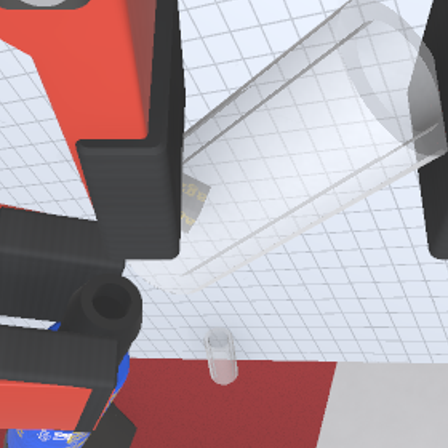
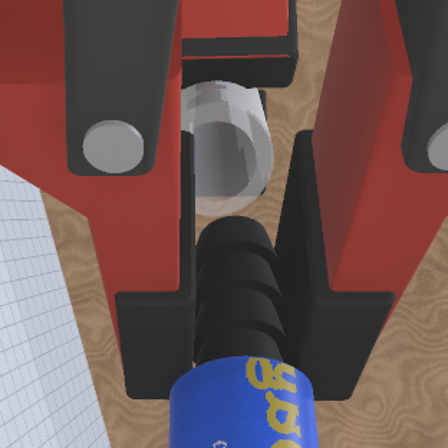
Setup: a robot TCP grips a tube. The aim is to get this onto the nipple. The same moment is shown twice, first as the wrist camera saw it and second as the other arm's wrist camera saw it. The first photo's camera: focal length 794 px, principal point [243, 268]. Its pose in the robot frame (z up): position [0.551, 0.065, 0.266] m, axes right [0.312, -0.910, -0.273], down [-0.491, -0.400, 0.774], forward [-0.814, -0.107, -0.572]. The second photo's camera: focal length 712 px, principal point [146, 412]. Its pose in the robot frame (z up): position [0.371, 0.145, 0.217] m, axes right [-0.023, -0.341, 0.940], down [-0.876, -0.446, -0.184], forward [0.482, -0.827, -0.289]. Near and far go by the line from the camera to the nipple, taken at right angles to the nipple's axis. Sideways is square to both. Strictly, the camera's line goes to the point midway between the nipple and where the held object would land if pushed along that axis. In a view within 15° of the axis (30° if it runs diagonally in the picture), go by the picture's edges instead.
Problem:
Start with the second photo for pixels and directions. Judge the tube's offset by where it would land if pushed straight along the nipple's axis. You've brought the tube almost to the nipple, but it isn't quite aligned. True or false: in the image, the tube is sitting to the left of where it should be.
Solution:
True
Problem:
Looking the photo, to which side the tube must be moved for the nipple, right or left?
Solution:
Right
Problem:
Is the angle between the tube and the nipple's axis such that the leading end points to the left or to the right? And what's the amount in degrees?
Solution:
Right, 1.3°
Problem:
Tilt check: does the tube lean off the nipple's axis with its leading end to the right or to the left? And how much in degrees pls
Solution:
Right, 1.3°
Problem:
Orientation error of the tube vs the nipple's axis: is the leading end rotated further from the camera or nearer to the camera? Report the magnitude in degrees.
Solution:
Nearer, 20.0°
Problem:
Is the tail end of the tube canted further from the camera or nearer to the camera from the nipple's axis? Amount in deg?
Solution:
Further, 20.0°
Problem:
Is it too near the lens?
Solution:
No
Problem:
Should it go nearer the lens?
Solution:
Yes
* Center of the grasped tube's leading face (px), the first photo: [167, 232]
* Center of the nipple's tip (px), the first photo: [112, 301]
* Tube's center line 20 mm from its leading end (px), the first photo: [262, 168]
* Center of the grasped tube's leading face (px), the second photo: [215, 162]
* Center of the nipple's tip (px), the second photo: [232, 241]
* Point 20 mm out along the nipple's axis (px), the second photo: [228, 146]
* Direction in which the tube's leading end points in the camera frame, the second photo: [-0.04, 0.64, -0.77]
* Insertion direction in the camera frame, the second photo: [-0.03, 0.86, -0.51]
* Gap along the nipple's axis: 20 mm
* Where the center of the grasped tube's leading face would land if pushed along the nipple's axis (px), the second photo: [218, 258]
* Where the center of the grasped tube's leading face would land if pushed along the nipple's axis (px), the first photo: [134, 293]
